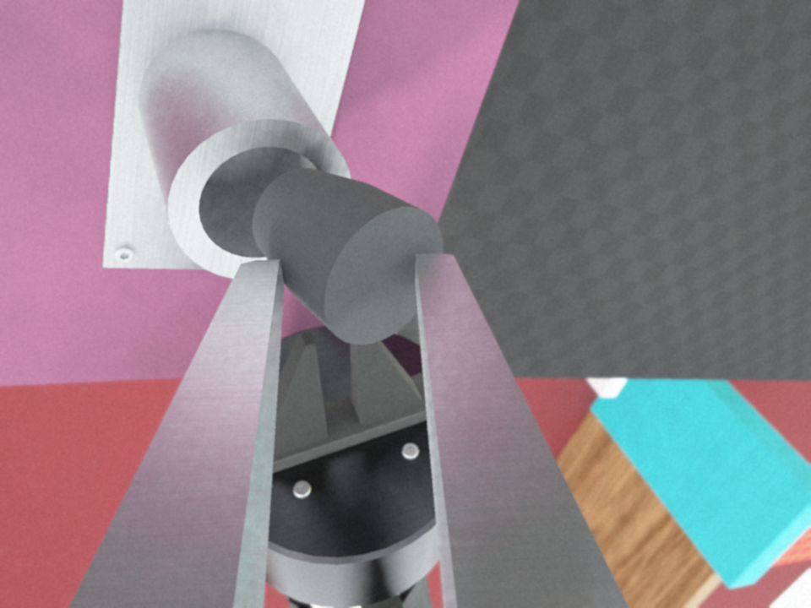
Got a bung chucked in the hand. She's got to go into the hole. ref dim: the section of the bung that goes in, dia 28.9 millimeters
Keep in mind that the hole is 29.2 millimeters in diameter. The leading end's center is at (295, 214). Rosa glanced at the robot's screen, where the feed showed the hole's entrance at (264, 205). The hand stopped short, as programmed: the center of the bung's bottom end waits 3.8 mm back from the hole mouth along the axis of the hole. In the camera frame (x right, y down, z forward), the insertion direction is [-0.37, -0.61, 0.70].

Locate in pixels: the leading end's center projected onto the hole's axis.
(268, 214)
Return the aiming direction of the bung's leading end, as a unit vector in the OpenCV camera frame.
[-0.65, -0.46, 0.60]
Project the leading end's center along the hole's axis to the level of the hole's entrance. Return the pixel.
(291, 206)
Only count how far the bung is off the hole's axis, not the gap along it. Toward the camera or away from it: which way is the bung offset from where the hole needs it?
Away
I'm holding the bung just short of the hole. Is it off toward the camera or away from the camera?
It's off away from the camera.
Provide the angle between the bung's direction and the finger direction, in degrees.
38 degrees
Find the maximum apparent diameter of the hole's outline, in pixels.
129 px
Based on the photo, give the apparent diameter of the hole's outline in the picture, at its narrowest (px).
108 px
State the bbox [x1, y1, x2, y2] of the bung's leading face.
[252, 168, 335, 259]
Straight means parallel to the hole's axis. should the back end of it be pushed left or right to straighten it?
left
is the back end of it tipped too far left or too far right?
right
